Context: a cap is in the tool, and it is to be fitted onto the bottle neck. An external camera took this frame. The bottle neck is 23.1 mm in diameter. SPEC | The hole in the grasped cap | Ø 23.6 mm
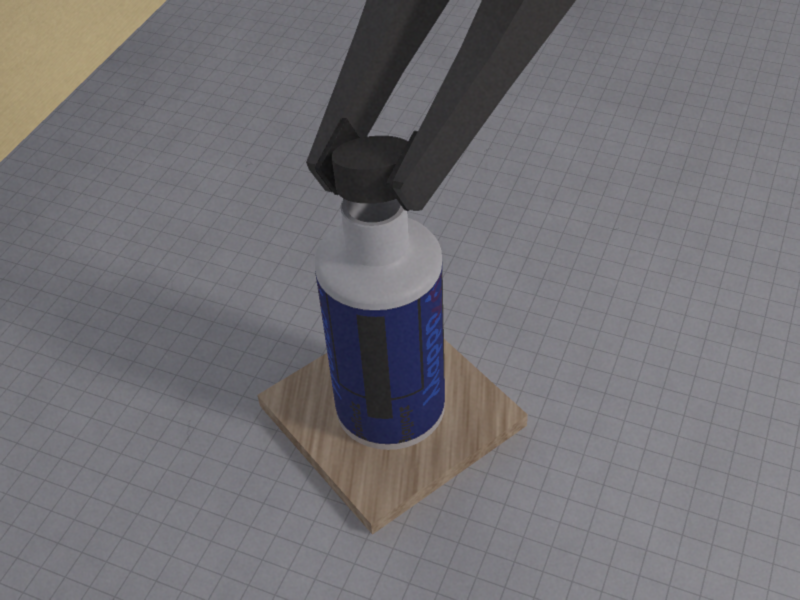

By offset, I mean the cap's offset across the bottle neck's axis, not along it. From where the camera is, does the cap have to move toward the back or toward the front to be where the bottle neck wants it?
back

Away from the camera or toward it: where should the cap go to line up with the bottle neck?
Away from it

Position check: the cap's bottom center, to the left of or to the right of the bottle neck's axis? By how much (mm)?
1.4 mm right

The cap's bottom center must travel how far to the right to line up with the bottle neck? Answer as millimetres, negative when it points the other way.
-1.4

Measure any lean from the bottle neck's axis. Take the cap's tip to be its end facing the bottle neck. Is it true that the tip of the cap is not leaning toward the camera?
No

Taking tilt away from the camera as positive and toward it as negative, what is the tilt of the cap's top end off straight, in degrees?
+15.1°

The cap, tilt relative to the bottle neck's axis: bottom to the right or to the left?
Right

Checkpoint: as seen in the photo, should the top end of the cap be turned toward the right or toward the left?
right
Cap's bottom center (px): (376, 185)
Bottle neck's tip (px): (373, 204)
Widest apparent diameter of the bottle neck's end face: 63 px
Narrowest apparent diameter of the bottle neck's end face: 42 px
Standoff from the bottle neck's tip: 9.5 mm
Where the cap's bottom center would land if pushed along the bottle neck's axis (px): (377, 206)
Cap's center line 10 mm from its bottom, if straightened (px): (374, 162)
